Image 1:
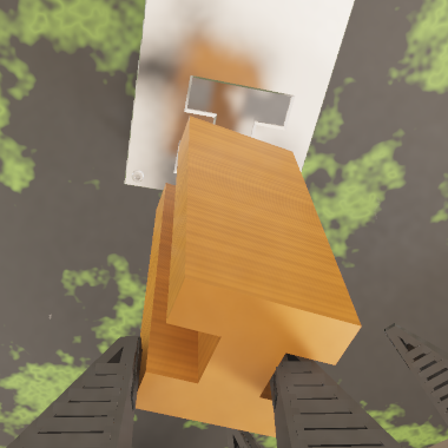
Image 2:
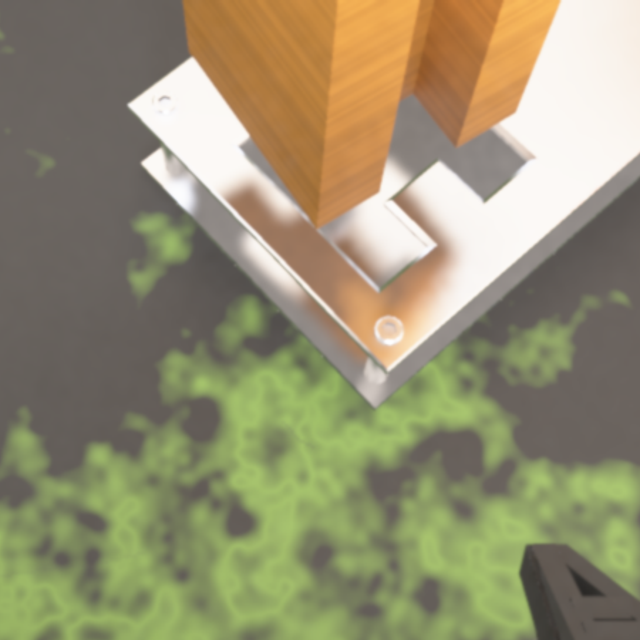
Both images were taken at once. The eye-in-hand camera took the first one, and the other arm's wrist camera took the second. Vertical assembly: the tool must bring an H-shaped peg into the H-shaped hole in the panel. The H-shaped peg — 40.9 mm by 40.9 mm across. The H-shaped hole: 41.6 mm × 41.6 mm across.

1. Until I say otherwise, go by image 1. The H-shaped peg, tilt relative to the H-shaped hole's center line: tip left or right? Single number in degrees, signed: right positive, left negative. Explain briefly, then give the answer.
Tip at (222, 181)
50 mm back along its center line: (229, 254)
If it were straight, that would be at (229, 254)
The difference has a component of 0.0 px left
At about 3.27 px/mm, that's 0.0 / 3.27 = 0.0 mm
Its rear end leans asin(0.0 / 50) = 0° that way
Answer: 0
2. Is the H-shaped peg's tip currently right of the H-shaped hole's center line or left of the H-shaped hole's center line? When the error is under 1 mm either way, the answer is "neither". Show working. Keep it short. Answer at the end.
Tip at (222, 181), H-shaped hole at (232, 135)
Gap along the axis ≈ 28.6 mm
Pushed straight in, it lands at (219, 151)
Its miss has a component of 14.3 px left
Scale that way ≈ 2.33 px/mm
Offset = 14.3 / 2.33 = 6.1 mm
Answer: Left
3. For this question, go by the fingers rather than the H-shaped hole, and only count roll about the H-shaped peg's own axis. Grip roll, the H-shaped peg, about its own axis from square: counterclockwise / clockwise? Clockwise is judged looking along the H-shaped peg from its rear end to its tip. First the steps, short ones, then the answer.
Across its tip, its midline runs from (172, 165) to (271, 196)
Square in the fingers, that would run from (169, 181) to (275, 181)
So it's rolled about 20° clockwise
Answer: Clockwise
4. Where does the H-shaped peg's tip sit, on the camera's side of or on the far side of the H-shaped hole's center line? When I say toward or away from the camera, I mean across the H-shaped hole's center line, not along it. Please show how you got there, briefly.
Image 1: tip at (222, 181), H-shaped hole at (232, 135)
Image 2: tip at (350, 82), H-shaped hole at (383, 150)
Let g be the gap along the axis, d the offset away from image 1's camera, and s the offset to the right in image 1
s ≈ -6.2 mm
In image 1 it looks 16.6 mm out along the axis: 0.37 g + 0.93 d + 0.03 s = 16.6
In image 2 it looks 10.5 mm out along the axis: 0.5 g - 0.82 d - 0.27 s = 10.5
Solving: g = 28.6 mm, d = 6.7 mm
Answer: Far side
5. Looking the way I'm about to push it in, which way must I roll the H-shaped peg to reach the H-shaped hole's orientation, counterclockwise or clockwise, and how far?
Counterclockwise, 9°.
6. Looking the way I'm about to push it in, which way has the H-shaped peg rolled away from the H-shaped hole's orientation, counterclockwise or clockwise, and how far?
Clockwise, 9°.
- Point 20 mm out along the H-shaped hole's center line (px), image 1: (235, 154)
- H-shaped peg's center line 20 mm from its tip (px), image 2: (359, 10)
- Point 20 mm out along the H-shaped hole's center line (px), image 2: (394, 95)
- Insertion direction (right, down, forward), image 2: [0.01, 0.33, 0.94]
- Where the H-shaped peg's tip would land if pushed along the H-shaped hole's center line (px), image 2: (340, 162)
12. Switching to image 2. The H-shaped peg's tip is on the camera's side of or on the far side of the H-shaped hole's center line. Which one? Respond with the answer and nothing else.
Camera's side
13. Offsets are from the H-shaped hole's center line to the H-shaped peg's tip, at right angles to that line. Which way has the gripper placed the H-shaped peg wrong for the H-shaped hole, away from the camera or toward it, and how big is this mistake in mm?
Toward the camera, 4.1 mm.
